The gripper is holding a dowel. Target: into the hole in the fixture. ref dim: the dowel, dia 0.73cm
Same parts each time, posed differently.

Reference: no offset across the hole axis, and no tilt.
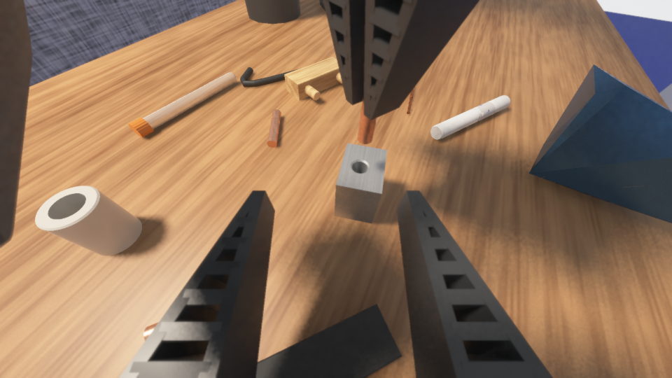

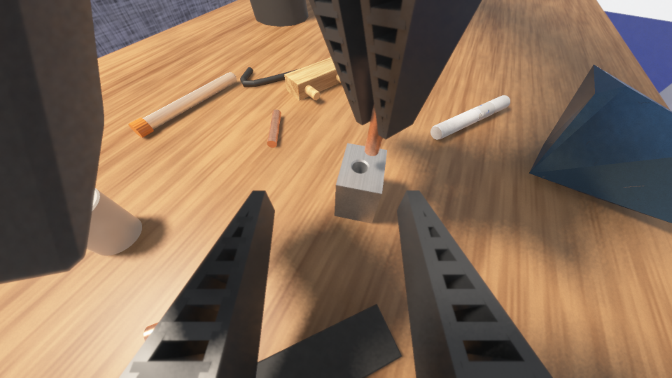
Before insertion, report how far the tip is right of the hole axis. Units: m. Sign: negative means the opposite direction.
0.0044
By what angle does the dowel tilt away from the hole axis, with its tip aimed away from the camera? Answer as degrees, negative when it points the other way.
3
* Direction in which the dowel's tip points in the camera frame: [-0.04, 0.54, 0.84]
